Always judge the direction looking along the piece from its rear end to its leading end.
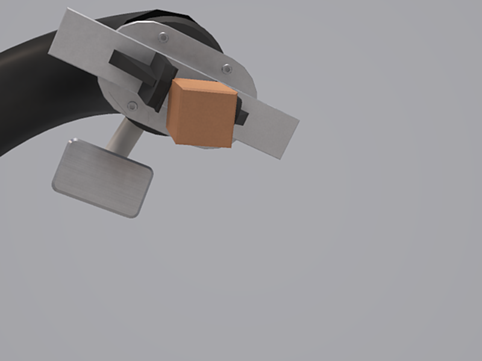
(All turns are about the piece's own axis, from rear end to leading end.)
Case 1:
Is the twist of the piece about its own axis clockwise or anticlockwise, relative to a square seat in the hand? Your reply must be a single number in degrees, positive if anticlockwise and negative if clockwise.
-20
